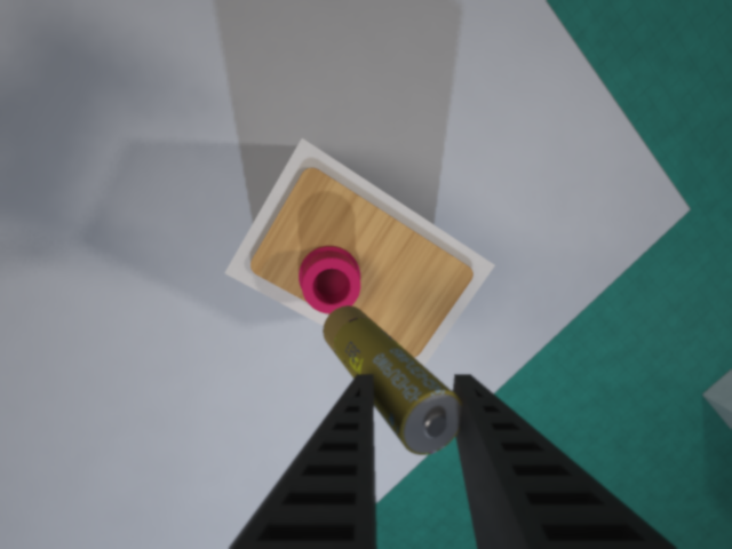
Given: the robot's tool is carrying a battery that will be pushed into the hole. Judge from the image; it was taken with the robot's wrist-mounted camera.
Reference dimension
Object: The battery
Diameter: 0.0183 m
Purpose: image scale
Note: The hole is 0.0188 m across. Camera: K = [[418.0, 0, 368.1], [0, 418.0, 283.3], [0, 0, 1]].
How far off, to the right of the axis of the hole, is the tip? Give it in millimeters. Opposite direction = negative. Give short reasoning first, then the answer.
Tip at [345, 327], hole at [331, 286]
Gap along the axis ≈ 52.4 mm
Pushed straight in, it lands at [336, 287]
Its miss has a component of 4.8 px to the right
Scale that way ≈ 1.99 px/mm
Offset = 4.8 / 1.99 = 2.4 mm
Final answer: 2.4
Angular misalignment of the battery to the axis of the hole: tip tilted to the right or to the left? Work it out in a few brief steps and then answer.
Tip at [345, 327]
50 mm back along its center line: [405, 393]
If it were straight, that would be at [360, 398]
The difference has a component of 46.0 px to the right
At about 3.63 px/mm, that's 46.0 / 3.63 = 12.7 mm
Its rear end leans asin(12.7 / 50) = 15° that way, so its tip points to the left
Final answer: Left
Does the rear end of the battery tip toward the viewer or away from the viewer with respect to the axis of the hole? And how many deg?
Away, 3°
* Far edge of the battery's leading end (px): [348, 348]
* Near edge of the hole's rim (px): [328, 269]
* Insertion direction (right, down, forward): [-0.14, -0.28, 0.95]
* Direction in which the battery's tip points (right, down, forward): [-0.39, -0.27, 0.88]
